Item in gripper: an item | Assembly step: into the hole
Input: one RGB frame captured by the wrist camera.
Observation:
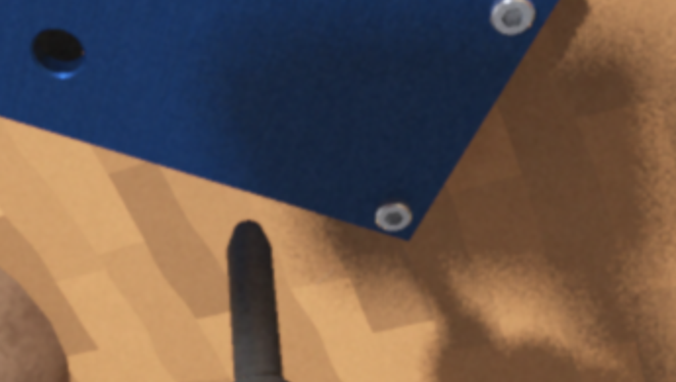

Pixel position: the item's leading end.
(247,230)
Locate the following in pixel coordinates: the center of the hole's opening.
(58,53)
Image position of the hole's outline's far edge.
(55,74)
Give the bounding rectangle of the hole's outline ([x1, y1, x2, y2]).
[32, 30, 83, 75]
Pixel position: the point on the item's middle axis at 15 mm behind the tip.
(253,309)
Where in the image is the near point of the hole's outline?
(60,31)
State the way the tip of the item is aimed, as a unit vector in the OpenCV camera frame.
[-0.03, -0.80, 0.60]
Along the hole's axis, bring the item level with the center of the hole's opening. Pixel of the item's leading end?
(262,90)
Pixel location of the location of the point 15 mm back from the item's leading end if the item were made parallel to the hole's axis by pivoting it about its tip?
(239,305)
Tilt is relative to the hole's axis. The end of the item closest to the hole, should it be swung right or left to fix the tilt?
It should be swung right.
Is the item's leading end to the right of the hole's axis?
yes
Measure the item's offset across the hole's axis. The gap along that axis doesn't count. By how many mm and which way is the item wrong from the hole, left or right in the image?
33 mm right
